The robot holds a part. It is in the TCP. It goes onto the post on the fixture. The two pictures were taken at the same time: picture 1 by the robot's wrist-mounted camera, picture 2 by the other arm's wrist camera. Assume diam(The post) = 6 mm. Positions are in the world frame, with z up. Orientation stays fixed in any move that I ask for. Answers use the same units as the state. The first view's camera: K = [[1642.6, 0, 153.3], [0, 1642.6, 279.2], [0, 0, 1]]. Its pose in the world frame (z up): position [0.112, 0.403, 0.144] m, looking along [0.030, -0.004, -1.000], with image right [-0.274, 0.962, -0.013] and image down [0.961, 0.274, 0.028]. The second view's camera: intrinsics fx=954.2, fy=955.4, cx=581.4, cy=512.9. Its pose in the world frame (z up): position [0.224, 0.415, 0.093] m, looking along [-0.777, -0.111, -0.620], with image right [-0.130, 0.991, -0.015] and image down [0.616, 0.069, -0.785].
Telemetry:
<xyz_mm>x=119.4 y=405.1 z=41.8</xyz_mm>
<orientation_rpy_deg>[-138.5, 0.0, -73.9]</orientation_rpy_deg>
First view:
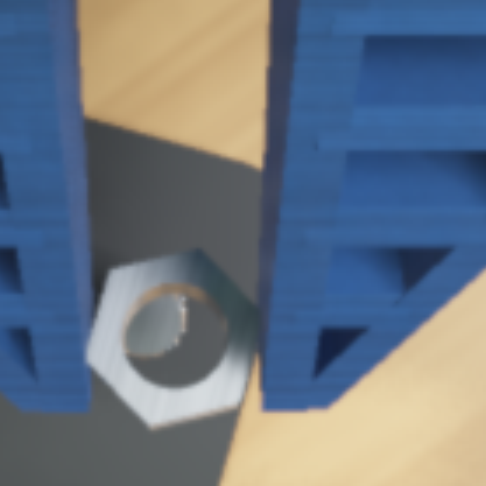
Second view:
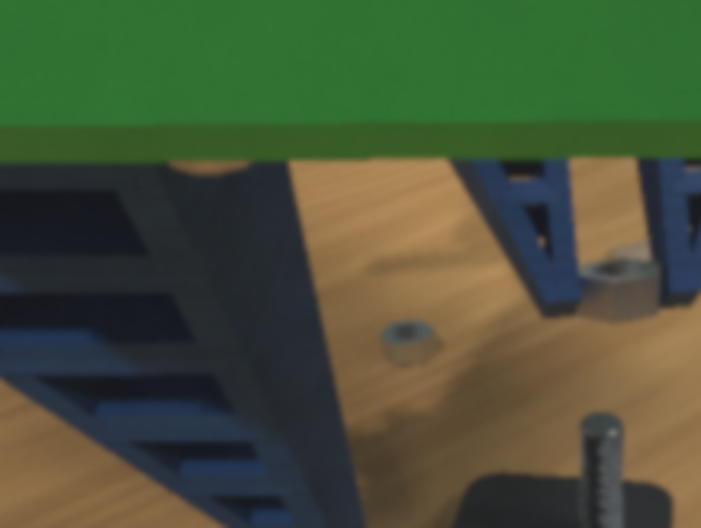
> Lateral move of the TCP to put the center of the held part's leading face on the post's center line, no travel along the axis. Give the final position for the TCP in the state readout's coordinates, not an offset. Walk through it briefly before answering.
Now at x=119.4 y=405.1 z=41.8
Move by x=-0.2 y=-2.3 z=0.0
x: 119.4 - 0.2 = 119.2
y: 405.1 - 2.3 = 402.8
z: 41.8 + 0.0 = 41.8
=> x=119.2 y=402.8 z=41.8
